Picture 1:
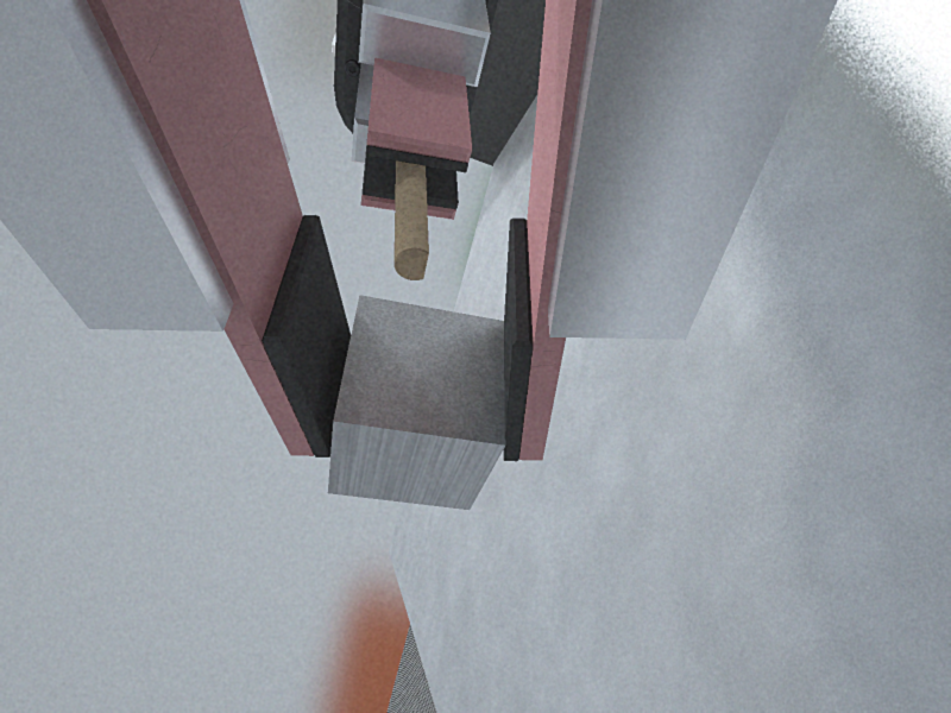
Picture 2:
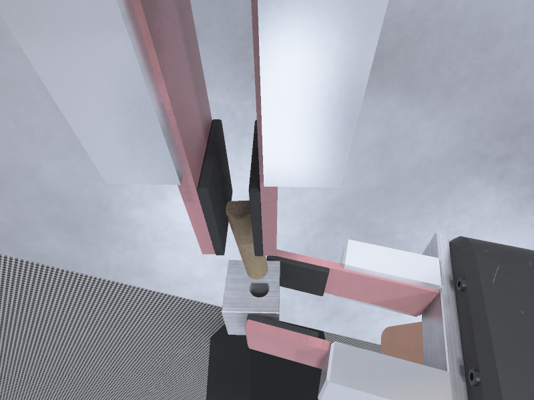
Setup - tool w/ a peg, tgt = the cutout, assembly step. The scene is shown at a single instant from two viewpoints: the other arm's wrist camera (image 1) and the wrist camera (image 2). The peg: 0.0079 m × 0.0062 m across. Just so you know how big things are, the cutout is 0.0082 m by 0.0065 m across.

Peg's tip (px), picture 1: [414, 265]
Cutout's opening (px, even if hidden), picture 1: [416, 337]
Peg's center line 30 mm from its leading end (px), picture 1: [413, 181]
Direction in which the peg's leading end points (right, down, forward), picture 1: [0.09, 0.75, -0.66]
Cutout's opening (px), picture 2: [259, 288]
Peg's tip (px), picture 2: [257, 269]
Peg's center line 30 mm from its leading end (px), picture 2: [244, 224]
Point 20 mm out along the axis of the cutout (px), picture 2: [257, 261]
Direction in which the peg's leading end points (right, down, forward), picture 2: [0.10, 0.60, 0.79]
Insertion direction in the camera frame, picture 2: [0.02, 0.67, 0.74]
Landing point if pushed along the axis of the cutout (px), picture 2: [259, 292]
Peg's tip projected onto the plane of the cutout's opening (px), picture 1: [405, 335]

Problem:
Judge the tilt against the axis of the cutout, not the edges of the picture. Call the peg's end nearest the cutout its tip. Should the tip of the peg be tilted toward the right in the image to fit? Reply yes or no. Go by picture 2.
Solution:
no

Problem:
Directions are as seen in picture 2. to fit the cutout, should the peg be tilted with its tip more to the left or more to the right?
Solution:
left

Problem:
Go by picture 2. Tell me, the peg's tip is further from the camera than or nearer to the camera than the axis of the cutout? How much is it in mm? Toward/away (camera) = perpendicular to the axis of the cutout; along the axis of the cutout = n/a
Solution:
Nearer, 1.9 mm

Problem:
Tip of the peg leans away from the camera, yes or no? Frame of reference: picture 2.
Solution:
Yes
